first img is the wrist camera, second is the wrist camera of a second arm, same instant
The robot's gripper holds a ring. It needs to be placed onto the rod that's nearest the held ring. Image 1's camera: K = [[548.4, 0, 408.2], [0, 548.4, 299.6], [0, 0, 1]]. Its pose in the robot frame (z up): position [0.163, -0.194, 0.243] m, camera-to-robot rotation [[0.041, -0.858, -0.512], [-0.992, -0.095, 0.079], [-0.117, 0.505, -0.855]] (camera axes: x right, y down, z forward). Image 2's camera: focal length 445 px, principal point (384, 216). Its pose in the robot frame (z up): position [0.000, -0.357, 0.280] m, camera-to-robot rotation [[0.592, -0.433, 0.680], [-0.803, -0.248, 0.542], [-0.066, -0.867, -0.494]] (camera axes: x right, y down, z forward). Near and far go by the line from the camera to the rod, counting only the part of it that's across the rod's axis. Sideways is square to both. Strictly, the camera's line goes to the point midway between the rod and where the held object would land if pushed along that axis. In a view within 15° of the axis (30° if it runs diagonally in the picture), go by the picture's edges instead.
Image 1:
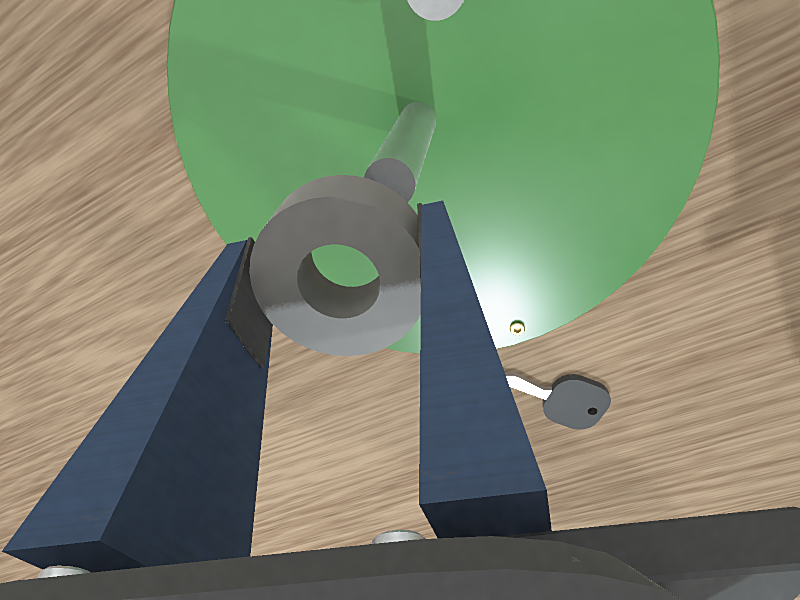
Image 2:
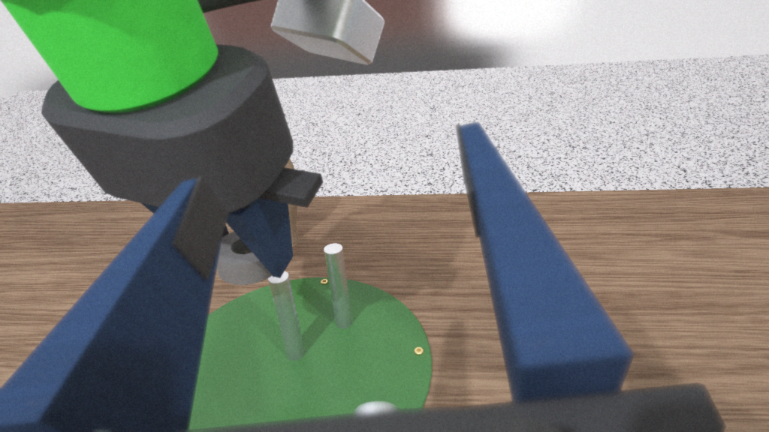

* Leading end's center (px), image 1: (348, 253)
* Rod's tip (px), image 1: (389, 183)
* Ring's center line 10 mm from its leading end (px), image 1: (341, 274)
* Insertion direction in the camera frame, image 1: [0.12, -0.50, 0.86]
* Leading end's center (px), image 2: (250, 265)
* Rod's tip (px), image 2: (278, 276)
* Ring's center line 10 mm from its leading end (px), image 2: (247, 250)
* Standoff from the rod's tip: 13 mm
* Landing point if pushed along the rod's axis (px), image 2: (255, 283)
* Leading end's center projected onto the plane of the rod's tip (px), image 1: (360, 229)

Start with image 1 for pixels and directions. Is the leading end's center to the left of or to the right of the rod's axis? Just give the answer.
Left

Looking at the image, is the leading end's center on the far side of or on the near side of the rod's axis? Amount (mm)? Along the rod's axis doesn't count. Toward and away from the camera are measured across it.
Far side, 13 mm

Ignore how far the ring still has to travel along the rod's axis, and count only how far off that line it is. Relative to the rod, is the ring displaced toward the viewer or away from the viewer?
Away from the viewer

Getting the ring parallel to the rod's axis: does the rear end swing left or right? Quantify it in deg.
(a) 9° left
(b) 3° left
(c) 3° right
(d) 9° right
b

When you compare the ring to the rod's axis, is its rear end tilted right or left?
Right
